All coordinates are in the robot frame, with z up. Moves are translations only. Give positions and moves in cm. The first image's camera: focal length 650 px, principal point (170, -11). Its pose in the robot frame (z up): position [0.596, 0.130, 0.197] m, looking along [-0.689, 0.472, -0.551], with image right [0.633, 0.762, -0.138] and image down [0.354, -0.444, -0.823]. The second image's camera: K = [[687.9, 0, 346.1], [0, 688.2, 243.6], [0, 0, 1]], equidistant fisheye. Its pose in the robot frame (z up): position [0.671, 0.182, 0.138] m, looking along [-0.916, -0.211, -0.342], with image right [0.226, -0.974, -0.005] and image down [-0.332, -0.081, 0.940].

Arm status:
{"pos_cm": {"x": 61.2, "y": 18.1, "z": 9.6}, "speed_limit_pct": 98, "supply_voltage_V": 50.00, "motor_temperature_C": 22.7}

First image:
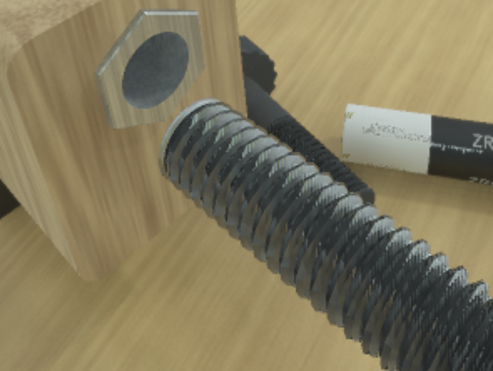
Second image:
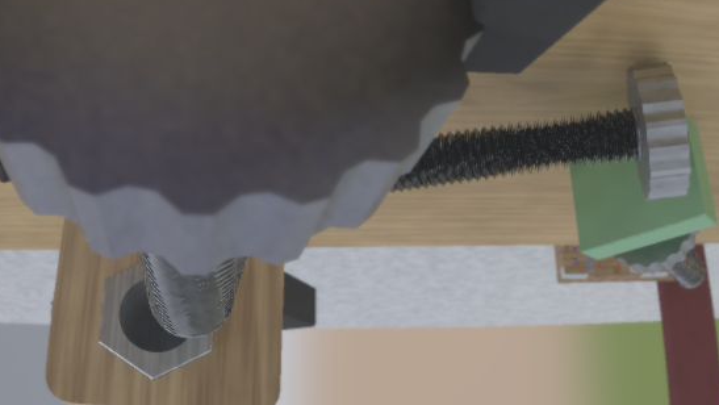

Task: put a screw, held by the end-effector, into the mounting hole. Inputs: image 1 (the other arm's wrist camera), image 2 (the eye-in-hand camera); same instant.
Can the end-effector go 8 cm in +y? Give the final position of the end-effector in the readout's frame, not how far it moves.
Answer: {"x": 61.2, "y": 26.1, "z": 9.6}

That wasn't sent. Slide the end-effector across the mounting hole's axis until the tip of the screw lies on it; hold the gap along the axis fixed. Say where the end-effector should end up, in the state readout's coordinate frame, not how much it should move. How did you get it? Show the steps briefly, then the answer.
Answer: Now at {"x": 61.2, "y": 18.1, "z": 9.6}
Move by {"x": 0.0, "y": 0.9, "z": -0.1}
x: 61.2 + 0.0 = 61.2
y: 18.1 + 0.9 = 19.0
z: 9.6 - 0.1 = 9.5
Final answer: {"x": 61.2, "y": 19.0, "z": 9.5}
